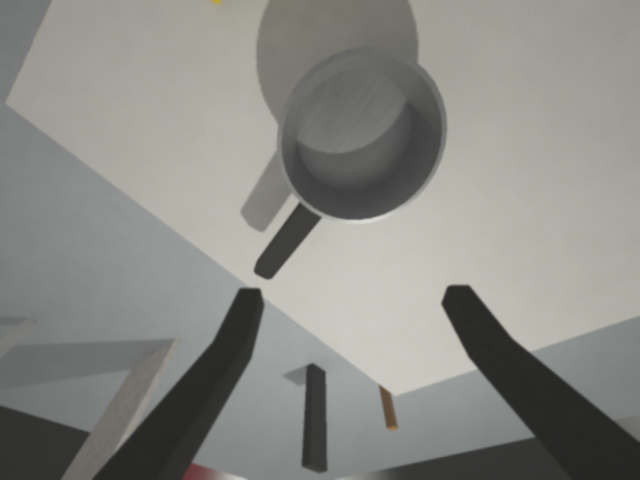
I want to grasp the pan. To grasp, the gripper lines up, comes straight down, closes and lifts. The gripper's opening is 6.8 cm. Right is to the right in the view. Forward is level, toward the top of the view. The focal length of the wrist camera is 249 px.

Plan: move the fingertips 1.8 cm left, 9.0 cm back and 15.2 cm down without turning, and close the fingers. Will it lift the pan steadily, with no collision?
No

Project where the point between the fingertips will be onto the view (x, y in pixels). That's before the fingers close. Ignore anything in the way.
(316, 249)

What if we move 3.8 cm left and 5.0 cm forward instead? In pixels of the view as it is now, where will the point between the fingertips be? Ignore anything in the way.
(223, 164)

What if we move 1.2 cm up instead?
(356, 323)

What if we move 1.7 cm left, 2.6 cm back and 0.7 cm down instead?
(309, 323)

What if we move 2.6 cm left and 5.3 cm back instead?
(291, 371)
